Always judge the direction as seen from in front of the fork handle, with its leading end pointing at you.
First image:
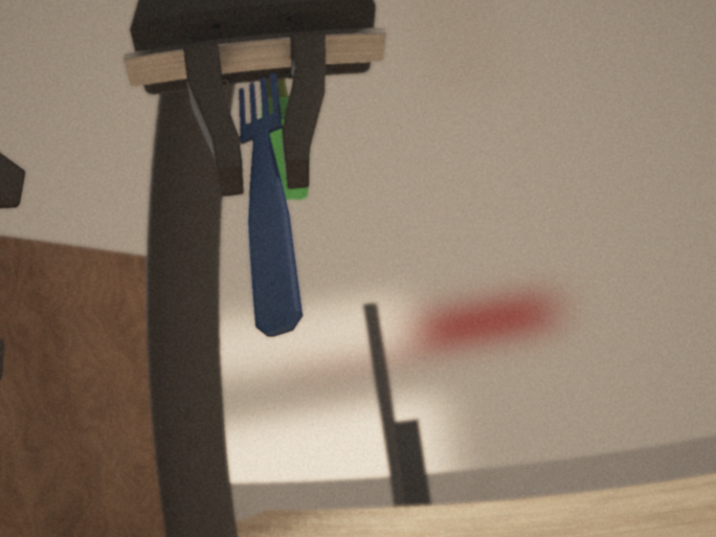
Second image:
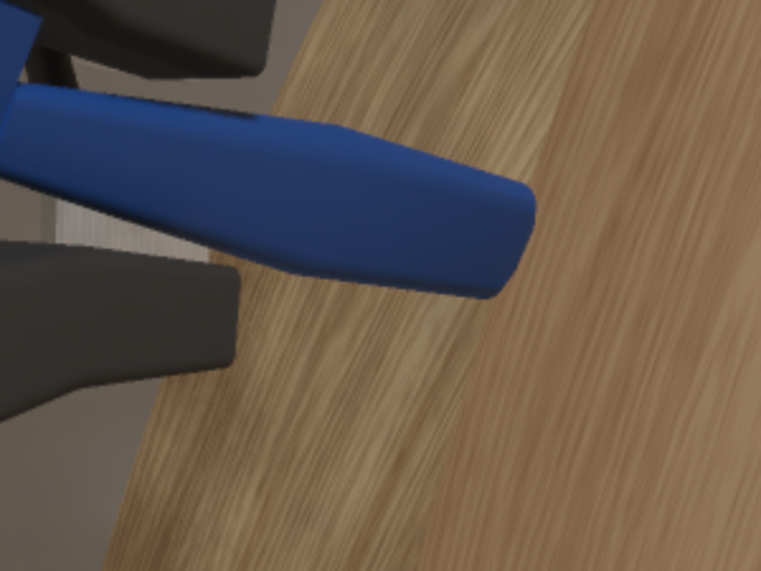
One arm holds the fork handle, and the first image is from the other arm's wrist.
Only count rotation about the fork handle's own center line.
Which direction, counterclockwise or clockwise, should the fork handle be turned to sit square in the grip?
clockwise
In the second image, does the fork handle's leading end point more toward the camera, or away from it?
away
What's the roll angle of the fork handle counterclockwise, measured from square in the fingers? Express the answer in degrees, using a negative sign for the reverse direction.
22
